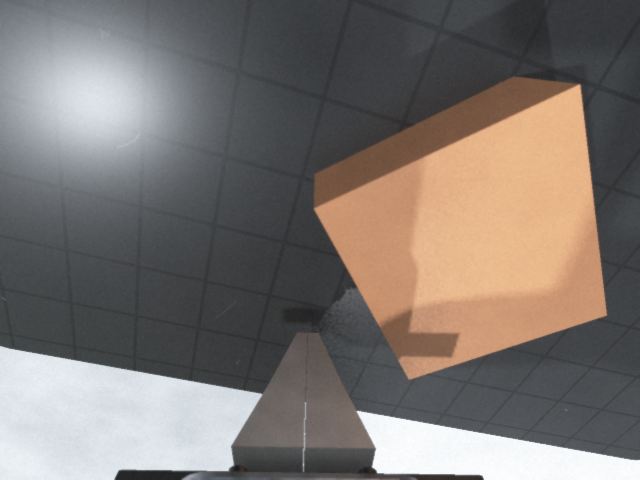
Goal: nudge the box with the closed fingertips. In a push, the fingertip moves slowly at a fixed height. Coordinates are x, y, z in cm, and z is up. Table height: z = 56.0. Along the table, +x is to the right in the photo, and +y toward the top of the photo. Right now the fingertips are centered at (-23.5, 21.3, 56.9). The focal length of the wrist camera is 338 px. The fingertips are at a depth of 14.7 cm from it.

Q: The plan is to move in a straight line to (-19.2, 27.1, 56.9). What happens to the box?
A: It slides, and turns clockwise by about 15° (seen from above).

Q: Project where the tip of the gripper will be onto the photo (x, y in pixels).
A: (427, 218)

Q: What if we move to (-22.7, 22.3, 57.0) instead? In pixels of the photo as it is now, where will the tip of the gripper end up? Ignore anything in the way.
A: (326, 323)

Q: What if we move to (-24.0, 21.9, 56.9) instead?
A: (296, 328)

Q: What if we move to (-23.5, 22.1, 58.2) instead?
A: (306, 347)
